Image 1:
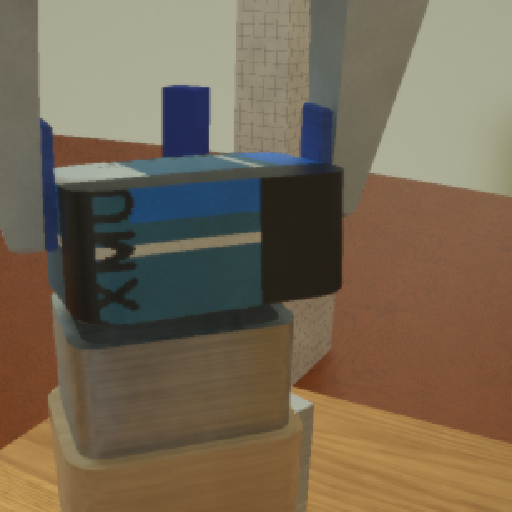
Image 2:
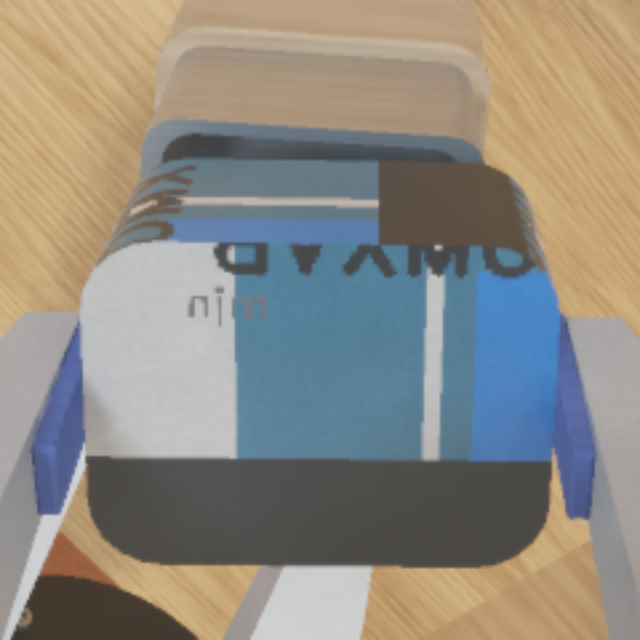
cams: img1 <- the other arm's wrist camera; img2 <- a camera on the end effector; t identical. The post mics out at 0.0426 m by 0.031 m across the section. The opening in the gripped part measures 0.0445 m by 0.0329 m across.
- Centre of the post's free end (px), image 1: [168, 304]
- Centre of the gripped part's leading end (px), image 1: [191, 283]
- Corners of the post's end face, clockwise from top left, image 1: [48, 289], [244, 267], [302, 322], [71, 352]
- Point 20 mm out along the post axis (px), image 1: [166, 204]
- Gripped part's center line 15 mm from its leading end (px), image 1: [188, 203]
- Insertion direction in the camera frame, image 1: [-0.02, 0.90, 0.43]
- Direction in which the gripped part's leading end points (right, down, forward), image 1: [0.02, 0.94, 0.34]
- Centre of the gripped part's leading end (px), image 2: [329, 303]
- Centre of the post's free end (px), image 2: [309, 238]
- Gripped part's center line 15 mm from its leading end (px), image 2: [323, 374]
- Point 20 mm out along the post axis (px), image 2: [297, 339]
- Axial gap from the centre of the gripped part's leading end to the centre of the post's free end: 6.0 mm
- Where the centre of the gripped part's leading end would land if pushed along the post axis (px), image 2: [331, 275]
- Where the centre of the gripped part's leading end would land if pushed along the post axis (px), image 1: [191, 313]
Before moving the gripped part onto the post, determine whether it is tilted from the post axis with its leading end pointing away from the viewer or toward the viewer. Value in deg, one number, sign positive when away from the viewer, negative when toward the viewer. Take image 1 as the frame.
-5
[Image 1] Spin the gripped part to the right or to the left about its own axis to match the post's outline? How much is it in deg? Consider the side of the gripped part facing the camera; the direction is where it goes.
3° left
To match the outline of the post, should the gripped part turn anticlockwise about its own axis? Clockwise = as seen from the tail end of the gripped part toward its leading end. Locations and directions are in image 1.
No
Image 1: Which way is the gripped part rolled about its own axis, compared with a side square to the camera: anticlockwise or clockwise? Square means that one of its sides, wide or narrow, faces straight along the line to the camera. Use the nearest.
Anticlockwise
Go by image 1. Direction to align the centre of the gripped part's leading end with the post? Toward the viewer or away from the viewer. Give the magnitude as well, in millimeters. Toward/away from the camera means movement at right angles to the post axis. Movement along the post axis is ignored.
4.2 mm away
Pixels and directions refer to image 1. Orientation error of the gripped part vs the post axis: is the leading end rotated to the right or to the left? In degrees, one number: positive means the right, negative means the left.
2
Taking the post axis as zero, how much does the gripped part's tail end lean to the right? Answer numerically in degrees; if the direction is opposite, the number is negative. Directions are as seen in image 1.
-2
